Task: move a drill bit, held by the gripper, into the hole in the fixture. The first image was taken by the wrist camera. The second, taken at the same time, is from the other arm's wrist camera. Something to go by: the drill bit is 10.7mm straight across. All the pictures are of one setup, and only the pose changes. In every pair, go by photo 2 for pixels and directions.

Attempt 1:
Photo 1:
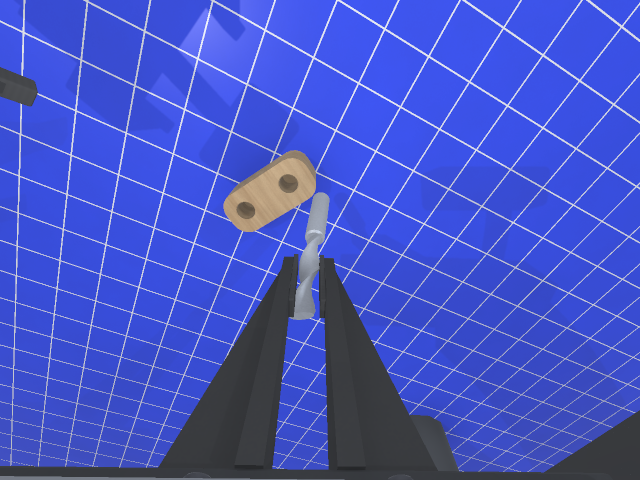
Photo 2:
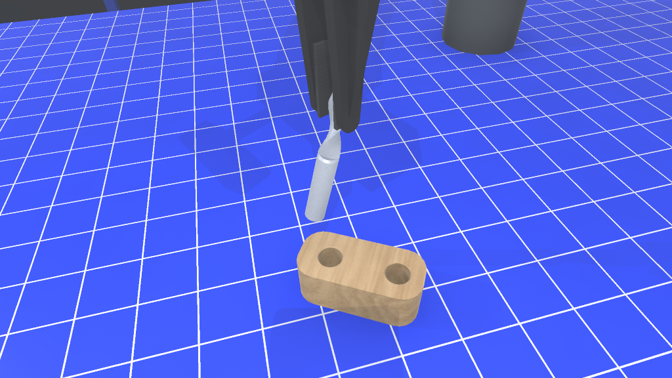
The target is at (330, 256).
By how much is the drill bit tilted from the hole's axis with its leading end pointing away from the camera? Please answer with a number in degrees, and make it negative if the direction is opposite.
-2

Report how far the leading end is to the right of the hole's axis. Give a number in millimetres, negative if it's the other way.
-7

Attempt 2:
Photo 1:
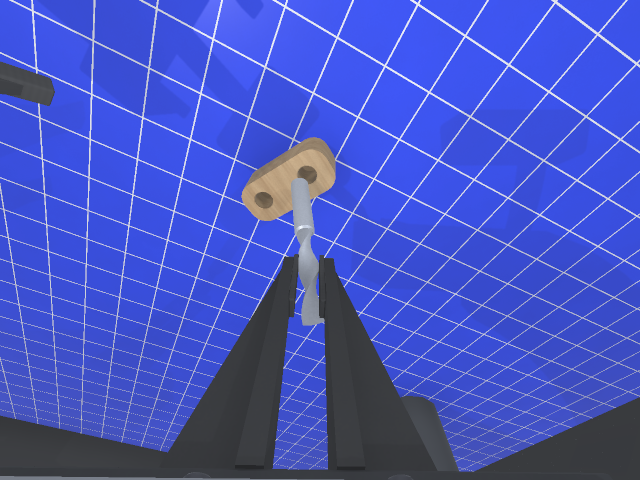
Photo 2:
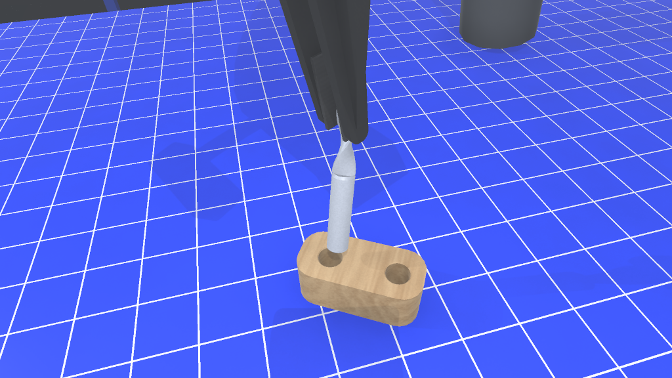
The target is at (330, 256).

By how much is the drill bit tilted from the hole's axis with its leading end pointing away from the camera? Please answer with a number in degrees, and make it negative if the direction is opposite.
-16

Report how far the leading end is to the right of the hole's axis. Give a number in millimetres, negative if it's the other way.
4

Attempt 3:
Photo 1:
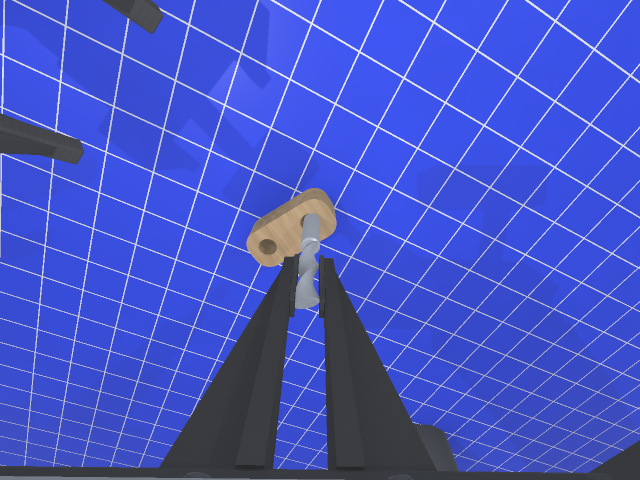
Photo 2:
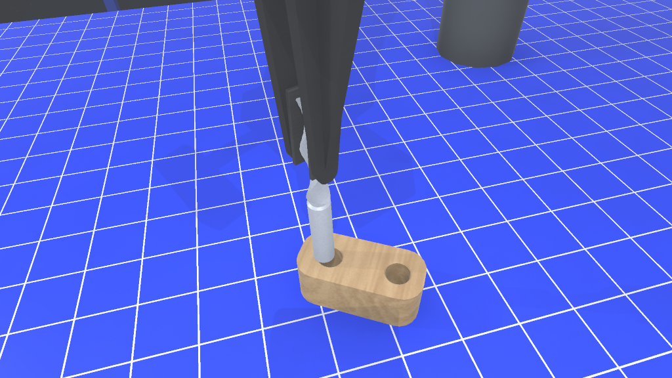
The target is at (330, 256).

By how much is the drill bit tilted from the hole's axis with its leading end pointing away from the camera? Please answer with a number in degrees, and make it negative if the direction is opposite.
1

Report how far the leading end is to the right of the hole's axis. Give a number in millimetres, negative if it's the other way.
-3

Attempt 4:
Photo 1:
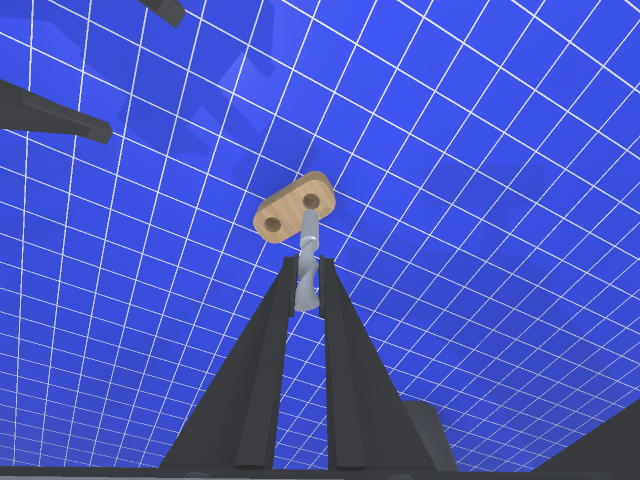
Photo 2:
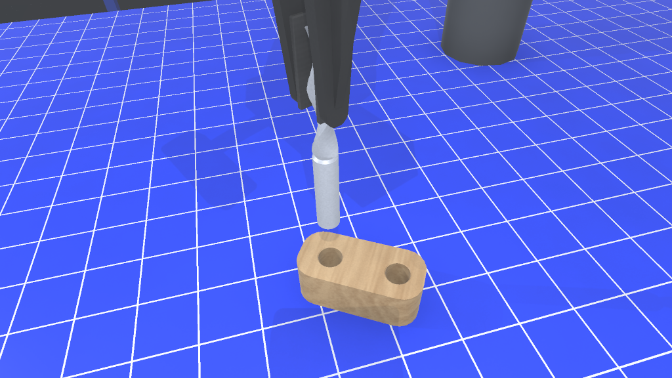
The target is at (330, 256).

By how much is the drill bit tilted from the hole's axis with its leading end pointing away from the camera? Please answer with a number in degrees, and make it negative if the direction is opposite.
0

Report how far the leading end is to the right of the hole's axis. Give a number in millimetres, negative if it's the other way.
0
